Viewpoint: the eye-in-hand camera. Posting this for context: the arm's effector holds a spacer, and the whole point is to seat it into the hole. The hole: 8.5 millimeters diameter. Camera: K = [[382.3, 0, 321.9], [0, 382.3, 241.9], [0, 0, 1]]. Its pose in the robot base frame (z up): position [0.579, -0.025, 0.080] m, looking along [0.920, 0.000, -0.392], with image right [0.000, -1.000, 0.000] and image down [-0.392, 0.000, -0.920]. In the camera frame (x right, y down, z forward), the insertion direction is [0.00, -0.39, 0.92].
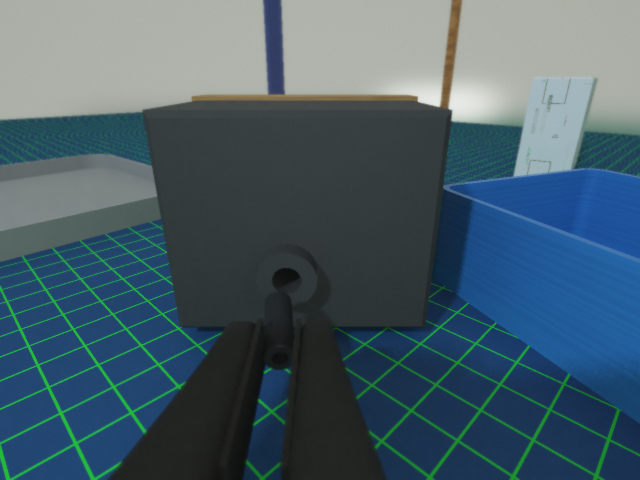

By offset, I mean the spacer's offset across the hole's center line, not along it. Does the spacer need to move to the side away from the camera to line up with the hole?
No
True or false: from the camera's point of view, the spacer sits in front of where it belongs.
False
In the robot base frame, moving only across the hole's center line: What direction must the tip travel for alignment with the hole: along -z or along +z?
+z
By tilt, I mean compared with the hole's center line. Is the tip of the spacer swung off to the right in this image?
No.
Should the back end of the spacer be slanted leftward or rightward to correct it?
It should be slanted leftward.
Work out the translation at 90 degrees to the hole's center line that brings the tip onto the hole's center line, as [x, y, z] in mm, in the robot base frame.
[0.0, -1.7, 2.1]
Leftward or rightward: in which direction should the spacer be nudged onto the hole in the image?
Rightward
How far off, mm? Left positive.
1.2 mm
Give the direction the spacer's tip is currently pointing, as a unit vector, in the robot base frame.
[0.99, 0.12, 0.06]
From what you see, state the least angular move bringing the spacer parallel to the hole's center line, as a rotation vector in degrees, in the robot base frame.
[0, 4, -7]
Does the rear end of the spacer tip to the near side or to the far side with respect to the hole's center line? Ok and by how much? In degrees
far side, 2.2 degrees
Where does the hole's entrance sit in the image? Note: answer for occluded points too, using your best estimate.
(286, 280)
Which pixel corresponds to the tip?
(278, 302)
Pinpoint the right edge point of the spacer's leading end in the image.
(291, 303)
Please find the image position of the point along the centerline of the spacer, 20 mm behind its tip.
(279, 355)
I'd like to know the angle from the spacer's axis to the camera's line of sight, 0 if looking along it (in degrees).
35.5 degrees
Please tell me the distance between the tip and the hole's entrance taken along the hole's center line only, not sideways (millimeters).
8.0 mm
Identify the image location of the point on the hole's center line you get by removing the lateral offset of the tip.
(284, 295)
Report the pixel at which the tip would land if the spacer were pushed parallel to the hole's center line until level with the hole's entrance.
(281, 287)
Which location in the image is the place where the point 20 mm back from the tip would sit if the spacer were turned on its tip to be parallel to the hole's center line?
(268, 350)
